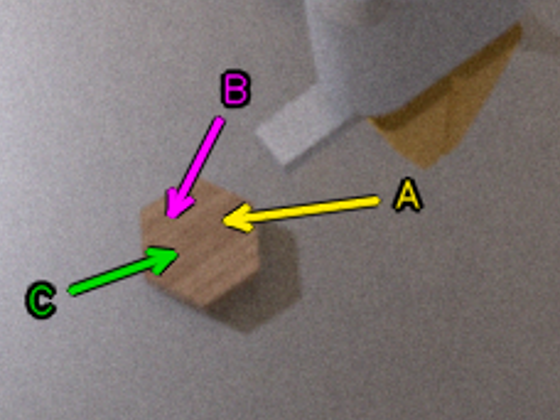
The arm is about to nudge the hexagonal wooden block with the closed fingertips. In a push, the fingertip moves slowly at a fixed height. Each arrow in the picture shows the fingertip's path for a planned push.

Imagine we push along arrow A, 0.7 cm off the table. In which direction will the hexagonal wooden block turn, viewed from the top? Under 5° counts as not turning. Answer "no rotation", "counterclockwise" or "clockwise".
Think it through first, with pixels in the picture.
The push goes from (375, 200) to (228, 220).
In the picture, it goes mostly left.
The center of mass is at (200, 244).
The push's line passes above the center of mass.
Pushing left, above the center of mass, turns it counterclockwise.
Answer: counterclockwise
